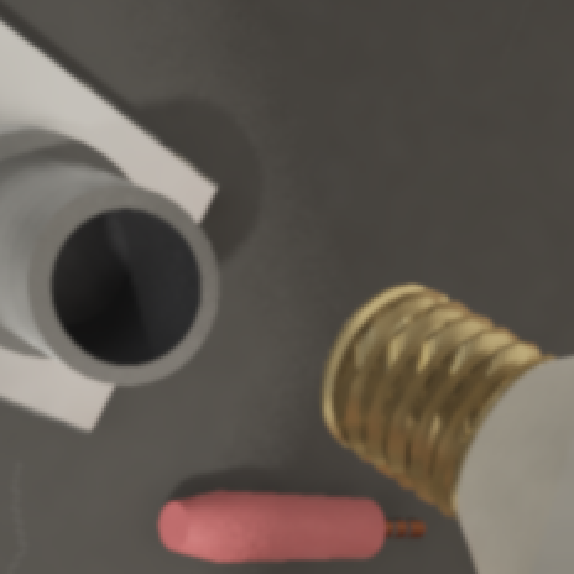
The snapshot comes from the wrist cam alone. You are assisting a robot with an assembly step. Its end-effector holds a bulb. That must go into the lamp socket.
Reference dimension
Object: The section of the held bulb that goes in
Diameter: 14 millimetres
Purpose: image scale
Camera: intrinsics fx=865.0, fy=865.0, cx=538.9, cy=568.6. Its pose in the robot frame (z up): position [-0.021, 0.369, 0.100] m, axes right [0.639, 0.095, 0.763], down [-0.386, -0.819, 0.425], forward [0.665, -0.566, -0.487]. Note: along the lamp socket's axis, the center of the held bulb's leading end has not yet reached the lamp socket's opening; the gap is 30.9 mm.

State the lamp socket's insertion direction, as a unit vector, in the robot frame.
[0.00, 0.00, -1.00]
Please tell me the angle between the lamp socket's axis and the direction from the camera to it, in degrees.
31.3 deg
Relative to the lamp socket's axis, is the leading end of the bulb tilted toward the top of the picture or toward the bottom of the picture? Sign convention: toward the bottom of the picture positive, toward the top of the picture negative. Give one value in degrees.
-5.2
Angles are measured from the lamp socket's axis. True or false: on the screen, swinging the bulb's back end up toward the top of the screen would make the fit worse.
False
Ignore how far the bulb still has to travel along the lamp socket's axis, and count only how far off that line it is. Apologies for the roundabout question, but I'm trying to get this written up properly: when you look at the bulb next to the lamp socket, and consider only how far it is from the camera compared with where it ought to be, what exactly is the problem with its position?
It's too far from the camera
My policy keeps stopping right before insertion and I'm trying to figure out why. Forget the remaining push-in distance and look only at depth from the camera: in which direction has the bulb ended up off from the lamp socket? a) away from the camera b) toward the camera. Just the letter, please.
a
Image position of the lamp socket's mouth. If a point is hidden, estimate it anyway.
(131, 290)
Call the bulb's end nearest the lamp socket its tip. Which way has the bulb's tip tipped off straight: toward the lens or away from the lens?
Toward the lens, by 7.6°.
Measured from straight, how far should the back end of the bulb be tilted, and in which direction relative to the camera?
7.6°, toward the camera
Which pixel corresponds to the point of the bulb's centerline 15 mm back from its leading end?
(533, 457)
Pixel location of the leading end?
(383, 366)
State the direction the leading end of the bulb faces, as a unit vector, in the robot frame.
[-0.06, 0.15, -0.99]
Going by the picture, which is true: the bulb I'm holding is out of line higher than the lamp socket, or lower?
higher
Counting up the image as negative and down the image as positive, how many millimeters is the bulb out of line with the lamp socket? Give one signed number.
-3.4 mm
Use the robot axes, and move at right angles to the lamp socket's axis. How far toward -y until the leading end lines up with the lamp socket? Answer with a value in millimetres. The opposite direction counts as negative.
1.8
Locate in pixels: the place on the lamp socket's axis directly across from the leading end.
(348, 399)
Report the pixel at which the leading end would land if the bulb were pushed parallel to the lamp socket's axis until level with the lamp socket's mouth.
(163, 265)
